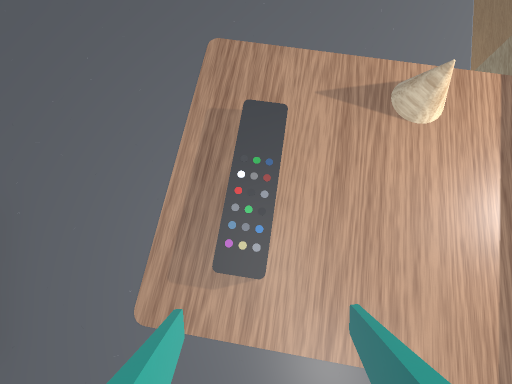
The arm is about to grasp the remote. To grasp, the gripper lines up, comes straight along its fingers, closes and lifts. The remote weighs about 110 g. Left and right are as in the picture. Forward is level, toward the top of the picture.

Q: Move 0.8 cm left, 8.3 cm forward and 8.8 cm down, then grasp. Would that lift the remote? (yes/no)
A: yes
